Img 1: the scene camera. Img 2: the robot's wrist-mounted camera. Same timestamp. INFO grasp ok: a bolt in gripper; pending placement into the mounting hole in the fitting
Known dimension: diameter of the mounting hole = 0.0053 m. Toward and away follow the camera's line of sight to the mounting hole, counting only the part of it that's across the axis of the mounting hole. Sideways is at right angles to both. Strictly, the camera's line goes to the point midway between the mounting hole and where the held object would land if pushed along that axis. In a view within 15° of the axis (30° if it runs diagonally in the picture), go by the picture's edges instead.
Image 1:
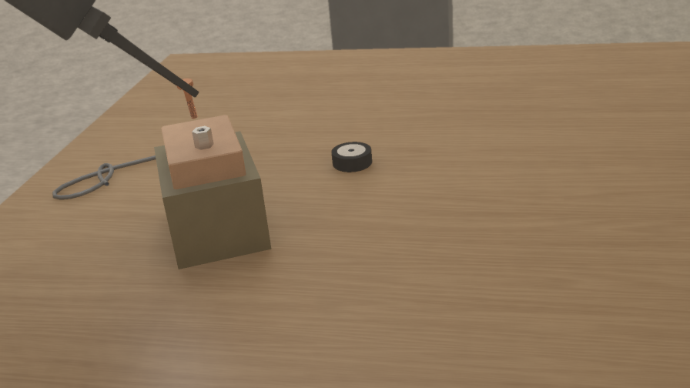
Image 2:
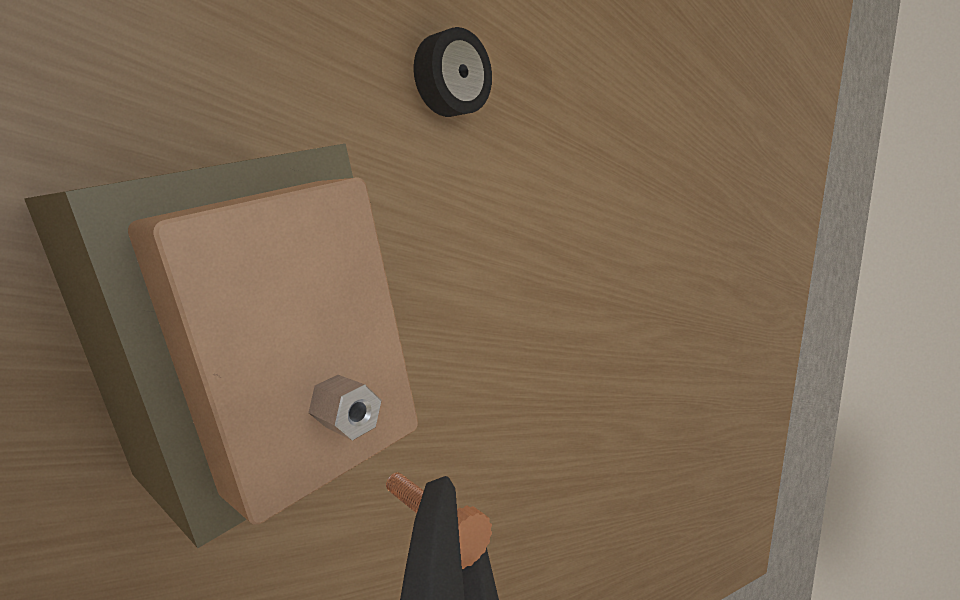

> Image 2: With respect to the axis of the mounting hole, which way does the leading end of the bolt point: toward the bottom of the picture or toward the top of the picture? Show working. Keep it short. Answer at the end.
Leading end at (394, 481)
20 mm back along its center line: (443, 520)
If it were straight, that would be at (448, 511)
The difference has a component of 10.4 px toward the bottom of the picture
At about 4.86 px/mm, that's 10.4 / 4.86 = 2.1 mm
Its tail end leans asin(2.1 / 20) = 6° that way, so its leading end points toward the top of the picture
Answer: Up
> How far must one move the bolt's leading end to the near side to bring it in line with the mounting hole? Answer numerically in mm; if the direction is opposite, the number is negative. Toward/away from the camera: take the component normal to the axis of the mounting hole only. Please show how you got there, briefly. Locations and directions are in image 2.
Image 2: leading end at (394, 481), mounting hole at (359, 412)
Image 1: leading end at (194, 117), mounting hole at (201, 129)
Let g be the gap along the axis, d the offset away from image 2's camera, and s the offset downward in image 2
s ≈ 11.3 mm
In image 2 it looks 14.6 mm out along the axis: 0.6 g + 0.8 d - 0.05 s = 14.6
In image 1 it looks 9.8 mm out along the axis: 0.93 g - 0.27 d - 0.26 s = 9.8
Solving: g = 15.8 mm, d = 7.1 mm
Answer: 7.1
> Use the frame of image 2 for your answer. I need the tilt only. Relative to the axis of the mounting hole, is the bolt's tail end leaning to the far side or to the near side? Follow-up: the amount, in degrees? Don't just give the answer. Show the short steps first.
If it were straight, the bolt would be seen about 43° from end-on
It's seen about 43° from end-on
Its tail end leans 43 - 43 = 0°
Answer: 0 degrees
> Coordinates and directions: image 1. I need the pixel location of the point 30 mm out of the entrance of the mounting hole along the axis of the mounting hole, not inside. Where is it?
(194, 93)
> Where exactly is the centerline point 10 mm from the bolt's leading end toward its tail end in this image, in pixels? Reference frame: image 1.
(191, 105)
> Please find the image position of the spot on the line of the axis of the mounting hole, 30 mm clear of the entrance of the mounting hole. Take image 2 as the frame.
(433, 444)
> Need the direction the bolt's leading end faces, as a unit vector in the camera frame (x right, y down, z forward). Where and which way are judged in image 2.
[-0.64, -0.19, 0.74]
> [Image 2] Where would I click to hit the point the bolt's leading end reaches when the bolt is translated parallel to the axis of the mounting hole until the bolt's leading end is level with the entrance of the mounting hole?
(358, 462)
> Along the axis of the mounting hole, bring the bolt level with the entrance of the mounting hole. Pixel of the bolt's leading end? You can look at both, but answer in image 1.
(198, 136)
